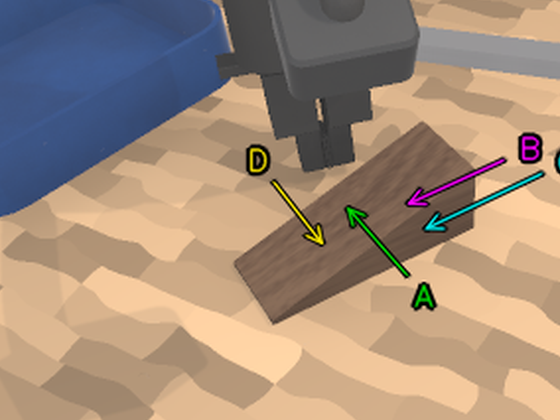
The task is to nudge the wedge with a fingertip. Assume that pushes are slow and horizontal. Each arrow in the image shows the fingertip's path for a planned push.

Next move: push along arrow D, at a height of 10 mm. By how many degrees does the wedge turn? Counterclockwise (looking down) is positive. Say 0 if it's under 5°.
28
